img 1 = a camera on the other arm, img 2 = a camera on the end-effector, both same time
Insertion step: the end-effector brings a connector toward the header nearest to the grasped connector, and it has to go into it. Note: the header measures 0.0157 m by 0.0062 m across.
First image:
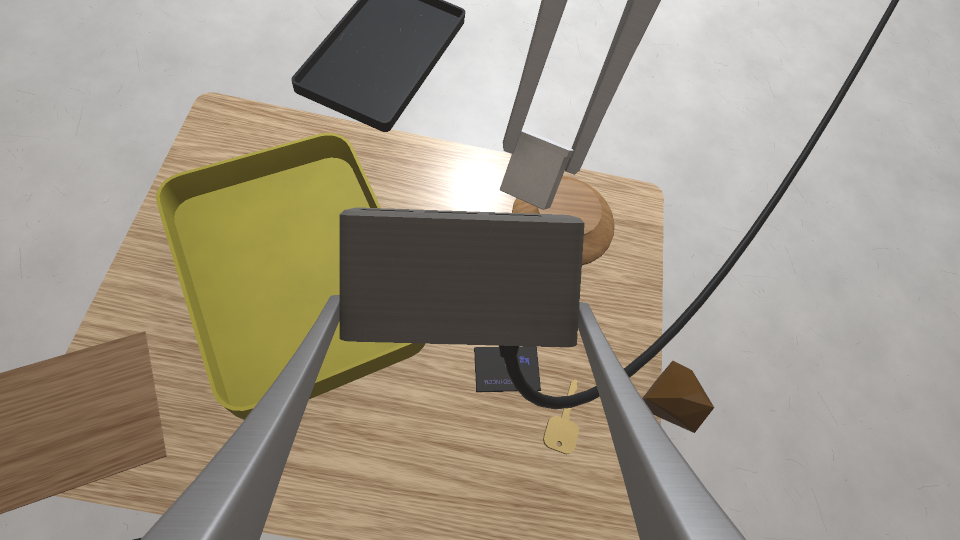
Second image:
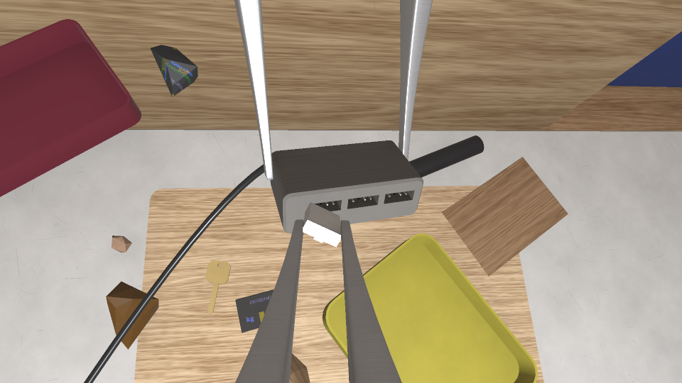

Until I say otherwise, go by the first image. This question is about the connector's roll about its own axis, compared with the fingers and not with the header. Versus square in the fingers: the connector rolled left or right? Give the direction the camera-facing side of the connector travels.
left
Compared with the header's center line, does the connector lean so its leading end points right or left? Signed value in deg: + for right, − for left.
-17
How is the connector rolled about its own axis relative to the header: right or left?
left
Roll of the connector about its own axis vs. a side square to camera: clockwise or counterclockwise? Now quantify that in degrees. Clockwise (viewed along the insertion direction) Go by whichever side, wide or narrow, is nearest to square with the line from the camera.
18° clockwise
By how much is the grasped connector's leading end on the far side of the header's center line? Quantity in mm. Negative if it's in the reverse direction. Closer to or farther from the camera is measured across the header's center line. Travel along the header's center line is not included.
-0.3
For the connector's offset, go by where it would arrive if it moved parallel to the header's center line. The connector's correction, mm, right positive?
-2.7 mm
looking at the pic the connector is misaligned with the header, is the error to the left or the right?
to the right
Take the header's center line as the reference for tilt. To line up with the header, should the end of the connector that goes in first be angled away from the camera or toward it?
toward
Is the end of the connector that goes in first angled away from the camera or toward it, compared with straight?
away
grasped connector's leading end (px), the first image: [524, 199]
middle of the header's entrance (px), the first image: [514, 214]
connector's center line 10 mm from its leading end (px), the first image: [536, 167]
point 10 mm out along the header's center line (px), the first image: [516, 180]
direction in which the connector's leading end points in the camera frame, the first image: [-0.31, 0.88, 0.36]
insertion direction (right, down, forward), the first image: [-0.04, 0.99, 0.15]
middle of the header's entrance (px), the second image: [325, 207]
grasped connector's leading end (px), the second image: [322, 213]
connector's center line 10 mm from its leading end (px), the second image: [322, 224]
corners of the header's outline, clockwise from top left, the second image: [309, 204], [341, 200], [340, 210], [308, 214]
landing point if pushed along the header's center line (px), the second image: [319, 207]
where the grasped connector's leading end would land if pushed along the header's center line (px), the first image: [523, 215]
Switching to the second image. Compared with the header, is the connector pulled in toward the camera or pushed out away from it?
Pulled in
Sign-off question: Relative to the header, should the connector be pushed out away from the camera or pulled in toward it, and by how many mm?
Out away from the camera, 1.4 mm
